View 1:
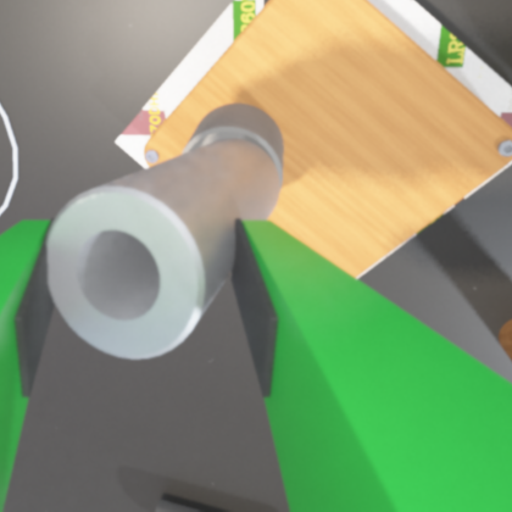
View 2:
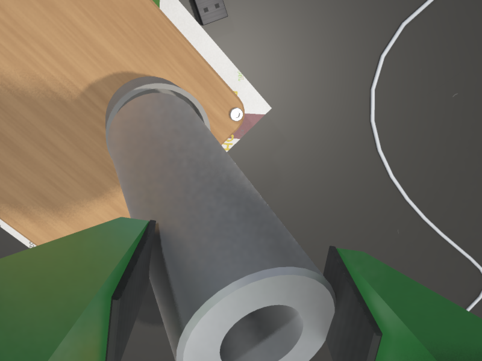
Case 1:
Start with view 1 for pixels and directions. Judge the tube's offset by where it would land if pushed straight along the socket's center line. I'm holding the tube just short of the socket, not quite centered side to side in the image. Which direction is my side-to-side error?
Rightward.

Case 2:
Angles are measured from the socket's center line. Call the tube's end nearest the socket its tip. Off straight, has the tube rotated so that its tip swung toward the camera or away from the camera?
Away from the camera

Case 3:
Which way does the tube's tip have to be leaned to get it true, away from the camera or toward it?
Toward

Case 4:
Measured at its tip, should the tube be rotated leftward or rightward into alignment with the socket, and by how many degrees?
Leftward, 10°

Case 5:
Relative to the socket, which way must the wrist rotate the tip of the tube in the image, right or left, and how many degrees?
Left, 10 degrees

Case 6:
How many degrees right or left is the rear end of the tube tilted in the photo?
10° left.
